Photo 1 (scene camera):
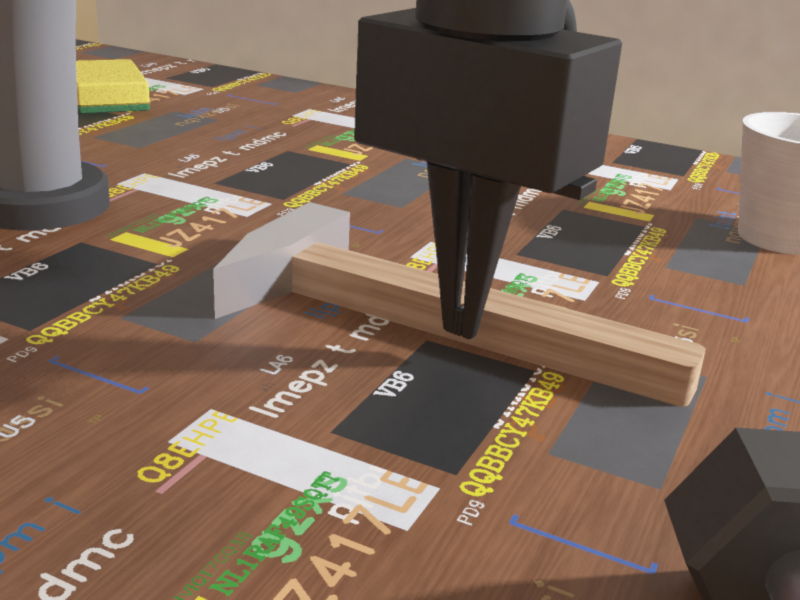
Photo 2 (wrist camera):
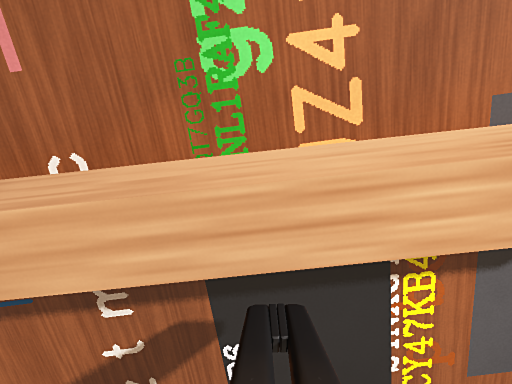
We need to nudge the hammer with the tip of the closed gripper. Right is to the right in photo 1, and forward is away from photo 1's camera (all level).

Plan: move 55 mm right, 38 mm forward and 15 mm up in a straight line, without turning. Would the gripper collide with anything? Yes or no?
Yes
